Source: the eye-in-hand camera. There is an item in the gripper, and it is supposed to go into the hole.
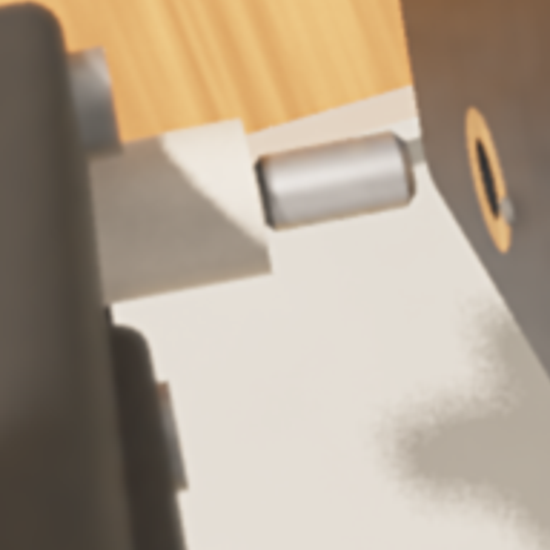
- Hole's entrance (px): (488, 179)
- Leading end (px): (410, 166)
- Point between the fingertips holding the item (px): (8, 217)
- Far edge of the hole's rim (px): (480, 180)
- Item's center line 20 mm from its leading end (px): (131, 219)
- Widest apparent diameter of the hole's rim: 86 px
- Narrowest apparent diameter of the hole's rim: 15 px
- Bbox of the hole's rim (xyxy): [476, 137, 500, 220]
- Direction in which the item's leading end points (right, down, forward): [0.98, -0.20, -0.07]
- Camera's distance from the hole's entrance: 13.6 cm
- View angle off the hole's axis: 80°
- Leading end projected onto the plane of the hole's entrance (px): (486, 152)
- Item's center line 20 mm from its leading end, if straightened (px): (130, 218)
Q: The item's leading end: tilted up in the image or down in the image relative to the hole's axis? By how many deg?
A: 0°
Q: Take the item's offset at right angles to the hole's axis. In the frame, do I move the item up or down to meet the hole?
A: down
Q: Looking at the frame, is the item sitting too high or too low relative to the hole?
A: Too high
